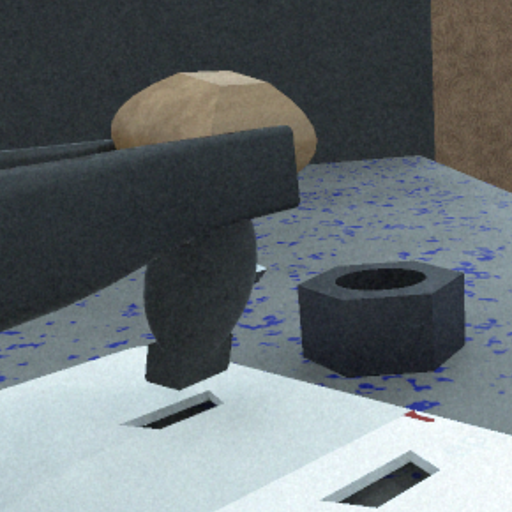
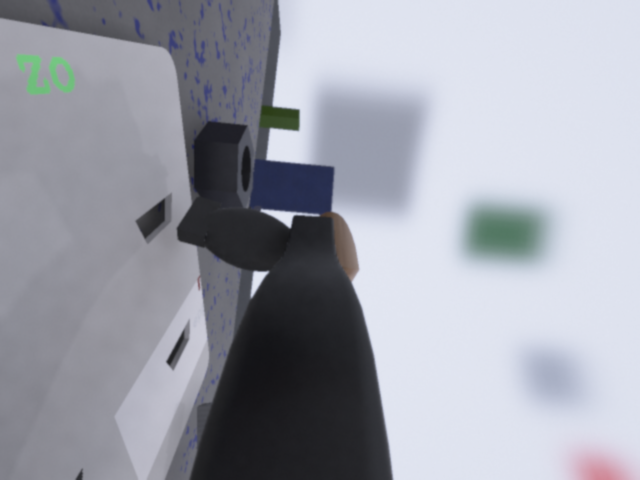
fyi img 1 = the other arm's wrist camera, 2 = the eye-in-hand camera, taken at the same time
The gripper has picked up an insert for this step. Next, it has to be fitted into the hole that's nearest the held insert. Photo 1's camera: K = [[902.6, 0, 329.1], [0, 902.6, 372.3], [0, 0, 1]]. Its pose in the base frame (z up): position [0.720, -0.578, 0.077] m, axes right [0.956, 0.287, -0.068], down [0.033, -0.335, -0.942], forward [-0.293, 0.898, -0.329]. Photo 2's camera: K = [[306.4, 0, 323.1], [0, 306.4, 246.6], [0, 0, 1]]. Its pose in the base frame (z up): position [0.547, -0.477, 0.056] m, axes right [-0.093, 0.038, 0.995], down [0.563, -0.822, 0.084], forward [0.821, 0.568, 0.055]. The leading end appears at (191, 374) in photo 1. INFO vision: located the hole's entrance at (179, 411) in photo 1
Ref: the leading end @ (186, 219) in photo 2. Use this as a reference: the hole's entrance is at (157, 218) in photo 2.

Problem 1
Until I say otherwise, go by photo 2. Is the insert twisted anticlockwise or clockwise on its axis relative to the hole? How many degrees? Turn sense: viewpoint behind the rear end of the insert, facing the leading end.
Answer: Anticlockwise, 8°

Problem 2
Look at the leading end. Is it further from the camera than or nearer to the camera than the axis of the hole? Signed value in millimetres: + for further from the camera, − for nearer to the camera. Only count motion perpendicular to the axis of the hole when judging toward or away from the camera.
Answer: 4

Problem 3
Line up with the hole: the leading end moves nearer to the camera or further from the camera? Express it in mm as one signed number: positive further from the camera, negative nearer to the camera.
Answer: -4

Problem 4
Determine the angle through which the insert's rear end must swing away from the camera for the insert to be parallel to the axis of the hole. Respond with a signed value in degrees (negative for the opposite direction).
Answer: -10

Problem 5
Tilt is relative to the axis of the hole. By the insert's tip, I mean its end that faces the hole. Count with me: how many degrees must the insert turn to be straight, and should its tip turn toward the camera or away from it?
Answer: 10 degrees, away from the camera.

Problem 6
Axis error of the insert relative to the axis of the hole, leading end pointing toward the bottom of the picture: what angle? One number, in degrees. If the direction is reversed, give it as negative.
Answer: -12

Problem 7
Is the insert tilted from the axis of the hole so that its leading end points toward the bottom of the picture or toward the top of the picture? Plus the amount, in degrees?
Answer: Up, 12°
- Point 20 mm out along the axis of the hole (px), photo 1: (167, 323)
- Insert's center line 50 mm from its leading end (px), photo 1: (216, 147)
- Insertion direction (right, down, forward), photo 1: [0.07, 0.94, 0.33]
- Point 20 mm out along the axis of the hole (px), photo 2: (218, 224)
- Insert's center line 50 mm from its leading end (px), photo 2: (321, 257)
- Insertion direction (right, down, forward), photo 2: [-0.99, -0.08, -0.05]
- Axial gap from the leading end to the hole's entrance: 8 mm
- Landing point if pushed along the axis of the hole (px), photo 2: (163, 217)
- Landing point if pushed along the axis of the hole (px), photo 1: (195, 406)

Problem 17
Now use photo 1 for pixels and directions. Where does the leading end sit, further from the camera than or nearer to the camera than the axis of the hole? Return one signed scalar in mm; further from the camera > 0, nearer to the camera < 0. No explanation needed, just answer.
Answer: 1

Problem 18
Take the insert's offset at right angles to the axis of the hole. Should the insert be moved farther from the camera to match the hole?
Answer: No
